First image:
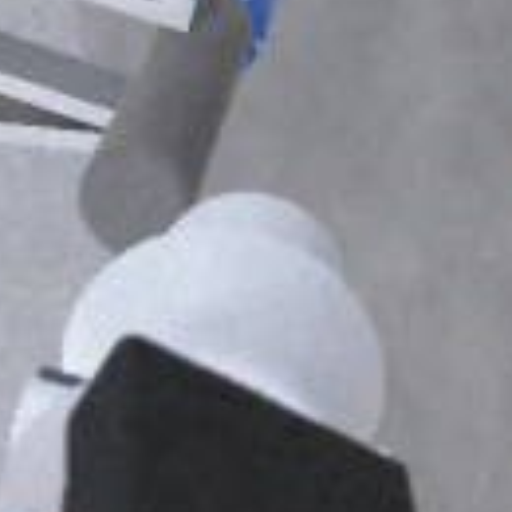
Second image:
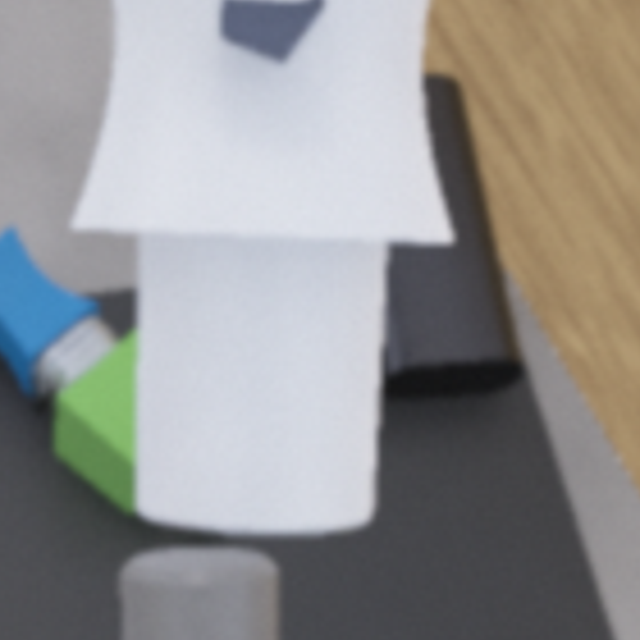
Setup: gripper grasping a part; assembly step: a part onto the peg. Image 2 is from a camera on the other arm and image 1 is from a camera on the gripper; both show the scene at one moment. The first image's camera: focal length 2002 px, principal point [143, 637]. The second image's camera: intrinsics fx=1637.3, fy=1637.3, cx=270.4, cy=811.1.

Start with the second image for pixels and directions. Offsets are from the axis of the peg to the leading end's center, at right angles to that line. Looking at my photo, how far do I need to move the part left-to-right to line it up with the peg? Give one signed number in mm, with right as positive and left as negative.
-3.6 mm
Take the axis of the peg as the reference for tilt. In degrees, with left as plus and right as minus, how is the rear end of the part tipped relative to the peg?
-3°
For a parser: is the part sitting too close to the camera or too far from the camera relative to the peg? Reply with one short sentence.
It is too far from the camera.
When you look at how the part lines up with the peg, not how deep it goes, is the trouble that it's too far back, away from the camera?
Yes
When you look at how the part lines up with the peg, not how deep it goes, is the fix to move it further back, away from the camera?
No
